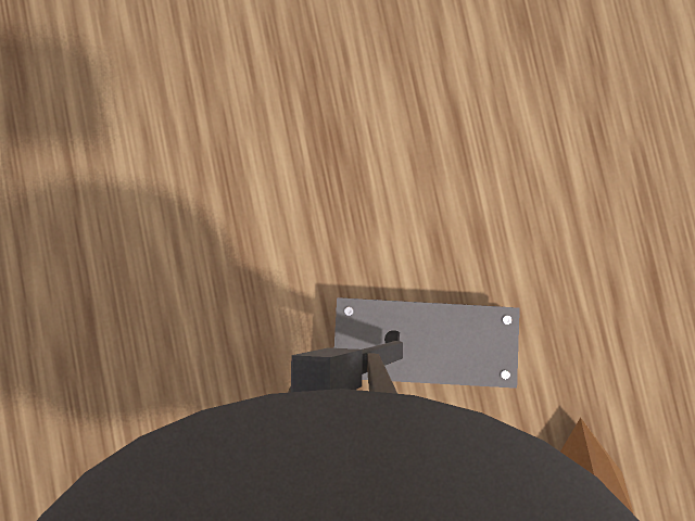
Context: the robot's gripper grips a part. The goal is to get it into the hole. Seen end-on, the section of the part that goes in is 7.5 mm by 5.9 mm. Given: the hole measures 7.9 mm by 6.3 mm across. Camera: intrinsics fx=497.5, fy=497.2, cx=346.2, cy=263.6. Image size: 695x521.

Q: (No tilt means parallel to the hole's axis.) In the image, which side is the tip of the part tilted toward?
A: Right

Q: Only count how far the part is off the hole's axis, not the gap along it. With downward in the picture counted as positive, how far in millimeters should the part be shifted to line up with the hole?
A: -3 mm

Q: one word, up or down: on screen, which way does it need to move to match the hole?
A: up

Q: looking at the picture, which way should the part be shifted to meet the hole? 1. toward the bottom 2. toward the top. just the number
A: 2
